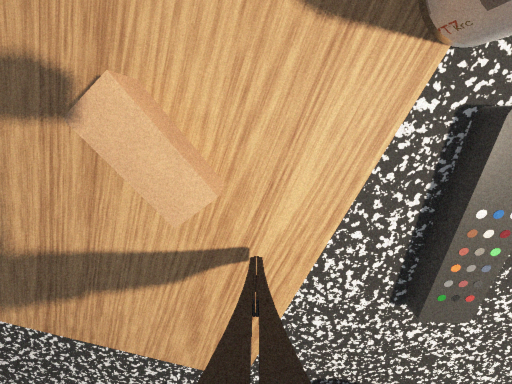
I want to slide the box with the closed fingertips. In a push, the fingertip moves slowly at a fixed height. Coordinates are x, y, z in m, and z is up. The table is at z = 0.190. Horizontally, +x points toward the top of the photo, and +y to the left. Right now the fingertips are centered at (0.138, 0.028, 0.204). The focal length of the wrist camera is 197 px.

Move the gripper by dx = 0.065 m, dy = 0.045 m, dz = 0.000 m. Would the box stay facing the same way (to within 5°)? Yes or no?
Yes

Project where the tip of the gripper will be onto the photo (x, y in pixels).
(193, 190)

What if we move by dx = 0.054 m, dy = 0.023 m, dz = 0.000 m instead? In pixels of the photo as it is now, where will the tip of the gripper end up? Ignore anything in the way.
(224, 203)

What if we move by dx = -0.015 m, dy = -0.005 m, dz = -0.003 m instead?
(261, 274)

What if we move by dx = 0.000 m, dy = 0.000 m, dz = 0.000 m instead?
(256, 263)
